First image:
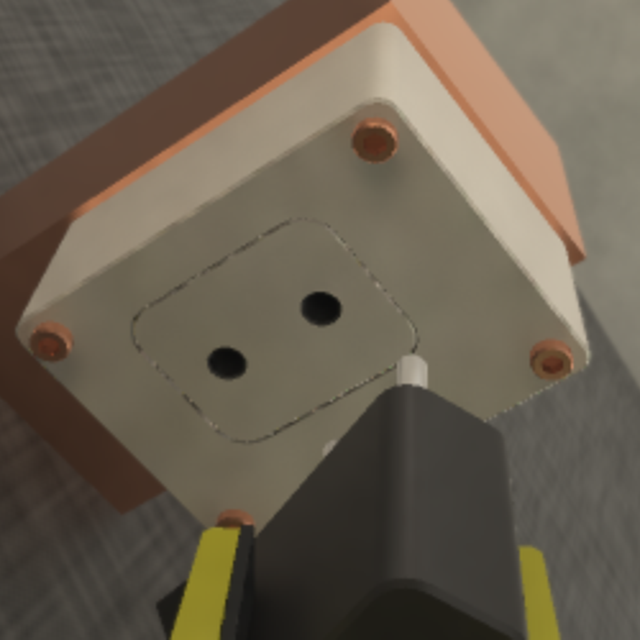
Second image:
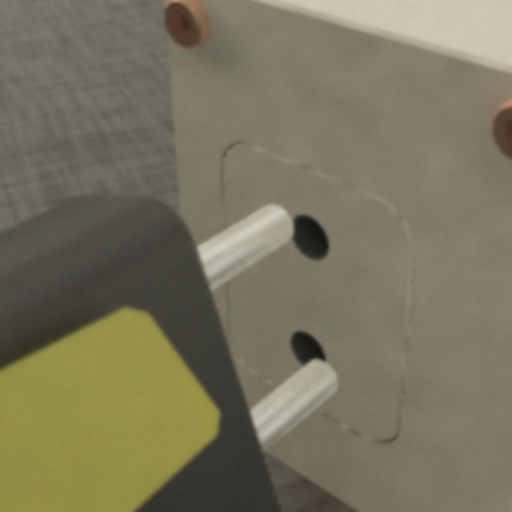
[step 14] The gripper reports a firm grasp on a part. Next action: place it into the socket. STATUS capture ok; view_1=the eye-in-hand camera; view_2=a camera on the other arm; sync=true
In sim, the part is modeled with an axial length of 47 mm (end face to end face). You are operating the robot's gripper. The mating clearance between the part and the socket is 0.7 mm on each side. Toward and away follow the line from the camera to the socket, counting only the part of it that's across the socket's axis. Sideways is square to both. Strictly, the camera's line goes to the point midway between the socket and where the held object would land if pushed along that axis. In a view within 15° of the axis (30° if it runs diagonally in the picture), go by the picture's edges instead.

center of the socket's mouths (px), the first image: [273, 336]
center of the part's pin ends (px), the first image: [374, 407]
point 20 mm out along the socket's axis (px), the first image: [256, 427]
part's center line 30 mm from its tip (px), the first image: [366, 583]
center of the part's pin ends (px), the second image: [303, 299]
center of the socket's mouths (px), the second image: [308, 296]
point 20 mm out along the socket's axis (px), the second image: [202, 373]
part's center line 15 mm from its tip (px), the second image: [207, 369]
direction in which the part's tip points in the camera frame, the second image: [0.65, -0.39, 0.66]
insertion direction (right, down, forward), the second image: [0.65, -0.39, 0.66]
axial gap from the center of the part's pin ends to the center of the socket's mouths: 14 mm
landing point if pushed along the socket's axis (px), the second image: [377, 246]
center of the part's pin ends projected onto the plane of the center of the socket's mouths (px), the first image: [377, 345]
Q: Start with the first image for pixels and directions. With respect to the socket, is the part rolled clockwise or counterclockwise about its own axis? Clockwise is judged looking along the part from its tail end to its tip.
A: counterclockwise
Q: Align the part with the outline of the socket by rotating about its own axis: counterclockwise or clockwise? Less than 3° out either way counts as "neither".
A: clockwise
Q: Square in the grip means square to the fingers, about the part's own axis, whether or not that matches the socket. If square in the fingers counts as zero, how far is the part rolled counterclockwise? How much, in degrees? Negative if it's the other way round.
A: -32
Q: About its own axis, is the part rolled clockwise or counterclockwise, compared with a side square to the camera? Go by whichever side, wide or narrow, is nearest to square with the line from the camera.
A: clockwise
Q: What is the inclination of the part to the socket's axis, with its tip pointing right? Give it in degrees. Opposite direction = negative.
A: 0
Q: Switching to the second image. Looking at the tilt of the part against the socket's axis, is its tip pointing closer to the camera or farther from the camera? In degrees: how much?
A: 0°
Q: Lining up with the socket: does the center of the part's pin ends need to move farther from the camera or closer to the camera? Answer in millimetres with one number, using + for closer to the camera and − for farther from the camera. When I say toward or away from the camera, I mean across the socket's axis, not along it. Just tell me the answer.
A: -17
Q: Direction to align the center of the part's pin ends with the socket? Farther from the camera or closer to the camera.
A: farther
